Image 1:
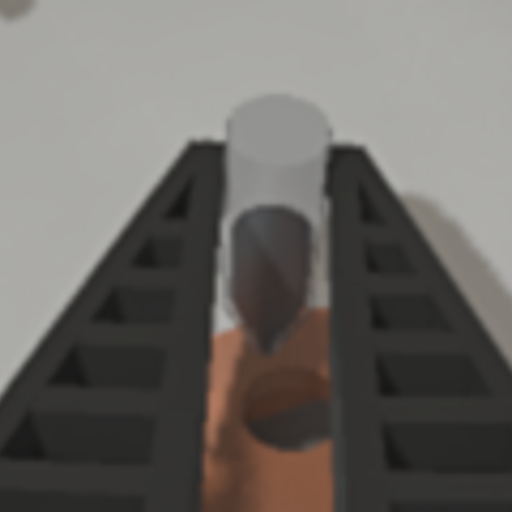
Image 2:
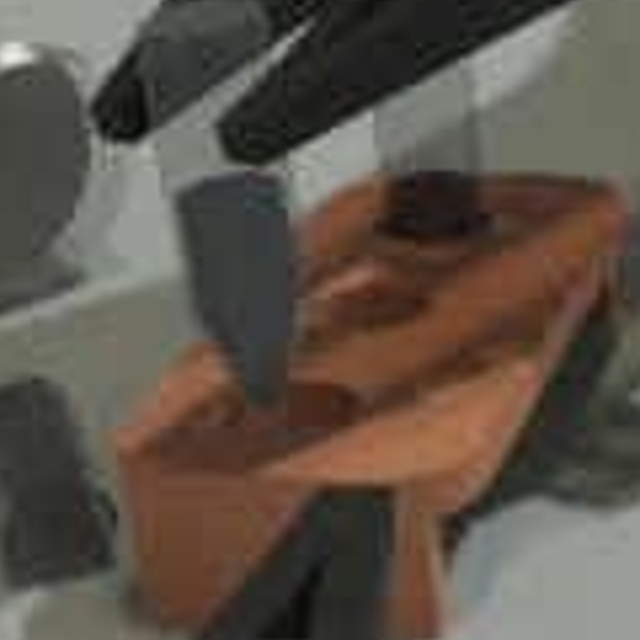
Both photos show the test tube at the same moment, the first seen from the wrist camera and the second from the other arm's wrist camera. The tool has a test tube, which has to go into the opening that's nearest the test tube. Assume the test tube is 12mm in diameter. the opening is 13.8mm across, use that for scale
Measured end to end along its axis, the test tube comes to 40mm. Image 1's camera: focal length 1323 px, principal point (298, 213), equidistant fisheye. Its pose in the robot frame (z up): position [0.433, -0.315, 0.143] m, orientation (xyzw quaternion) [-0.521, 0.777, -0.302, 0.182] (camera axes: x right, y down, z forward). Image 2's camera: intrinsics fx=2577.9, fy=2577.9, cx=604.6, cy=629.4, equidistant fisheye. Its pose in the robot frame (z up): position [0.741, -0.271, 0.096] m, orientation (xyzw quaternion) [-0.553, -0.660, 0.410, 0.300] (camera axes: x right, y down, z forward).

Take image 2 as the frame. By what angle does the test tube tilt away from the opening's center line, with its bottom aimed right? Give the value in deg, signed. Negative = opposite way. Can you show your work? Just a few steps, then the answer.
Bottom at (268, 410)
30 mm back along its center line: (216, 118)
If it were straight, that would be at (233, 114)
The difference has a component of 17.6 px left
At about 10.87 px/mm, that's 17.6 / 10.87 = 1.6 mm
Its back end leans asin(1.6 / 30) = 3° that way, so its bottom points right
Answer: 3
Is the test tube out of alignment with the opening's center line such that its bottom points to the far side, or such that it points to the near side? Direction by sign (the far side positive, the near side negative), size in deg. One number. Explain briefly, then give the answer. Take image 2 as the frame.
Bottom at (268, 410)
30 mm back along its center line: (216, 118)
If it were straight, that would be at (233, 114)
The difference has a component of 1.7 px to the near side
At about 3.12 px/mm, that's 1.7 / 3.12 = 0.5 mm
Its back end leans asin(0.5 / 30) = 1° that way, so its bottom points to the far side
Answer: 1
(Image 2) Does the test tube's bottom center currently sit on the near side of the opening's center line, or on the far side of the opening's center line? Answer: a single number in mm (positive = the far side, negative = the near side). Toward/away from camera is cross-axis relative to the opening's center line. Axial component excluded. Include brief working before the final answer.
Image 2: bottom at (268, 410), opening at (292, 408)
Image 1: bottom at (265, 349), opening at (291, 408)
Let g be the gap along the axis, d the offset away from image 2's camera, and s the offset to the right in image 2
s ≈ -2.4 mm
In image 2 it looks 0.1 mm out along the axis: 0.92 g + 0.4 d = 0.1
In image 1 it looks 7.8 mm out along the axis: 0.54 g - 0.58 d - 0.61 s = 7.8
Solving: g = 3.5 mm, d = -7.7 mm
Answer: -7.7
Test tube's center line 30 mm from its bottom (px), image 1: (275, 191)
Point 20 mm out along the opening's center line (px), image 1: (296, 319)
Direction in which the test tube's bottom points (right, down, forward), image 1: [-0.06, 0.70, 0.72]
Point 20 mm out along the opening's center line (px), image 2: (270, 220)
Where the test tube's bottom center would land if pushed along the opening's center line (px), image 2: (272, 442)
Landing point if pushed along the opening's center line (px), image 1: (264, 364)
